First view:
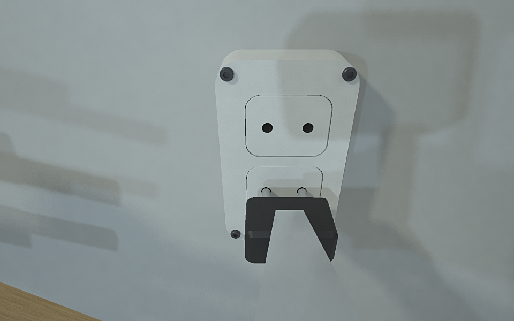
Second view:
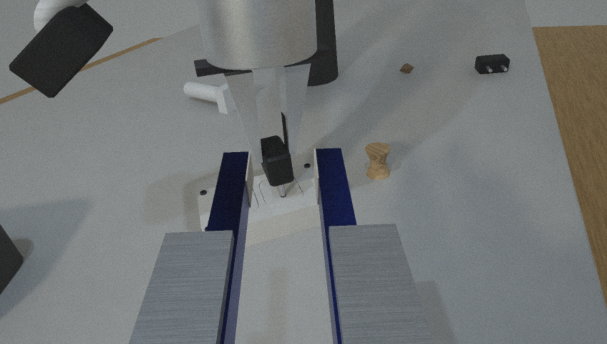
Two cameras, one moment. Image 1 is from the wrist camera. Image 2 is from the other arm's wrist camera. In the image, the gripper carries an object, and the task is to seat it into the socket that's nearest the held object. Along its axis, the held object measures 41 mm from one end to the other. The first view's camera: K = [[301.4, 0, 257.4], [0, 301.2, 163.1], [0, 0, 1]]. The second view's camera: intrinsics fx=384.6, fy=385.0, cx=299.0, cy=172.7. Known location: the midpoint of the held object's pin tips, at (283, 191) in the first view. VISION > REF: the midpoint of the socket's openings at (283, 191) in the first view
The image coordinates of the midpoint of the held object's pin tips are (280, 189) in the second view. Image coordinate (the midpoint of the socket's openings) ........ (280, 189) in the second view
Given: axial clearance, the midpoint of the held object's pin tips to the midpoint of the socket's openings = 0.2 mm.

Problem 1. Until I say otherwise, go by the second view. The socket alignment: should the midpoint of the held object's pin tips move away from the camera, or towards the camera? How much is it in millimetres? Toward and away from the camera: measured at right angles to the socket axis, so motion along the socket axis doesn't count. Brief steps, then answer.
The second view: leading end at (280, 189), socket at (280, 189)
The first view: leading end at (283, 191), socket at (283, 191)
Let g be the gap along the axis, d the offset away from the second view's camera, and s the offset to the right in the second view
s ≈ 0.0 mm
In the second view it looks 0.1 mm out along the axis: 0.83 g + 0.56 d = 0.1
In the first view it looks 0.0 mm across the axis (right is positive): 0.96 d - 0.28 s = 0.0
Solving: g = 0.1 mm, d = 0.0 mm
Answer: 0.0 mm
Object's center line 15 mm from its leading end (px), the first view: (286, 209)
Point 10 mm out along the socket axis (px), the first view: (285, 203)
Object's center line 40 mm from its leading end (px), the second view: (272, 147)
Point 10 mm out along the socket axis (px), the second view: (278, 179)
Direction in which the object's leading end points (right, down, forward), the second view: [0.12, 0.84, 0.53]
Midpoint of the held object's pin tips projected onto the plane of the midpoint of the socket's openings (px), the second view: (280, 189)
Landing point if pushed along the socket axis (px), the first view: (283, 191)
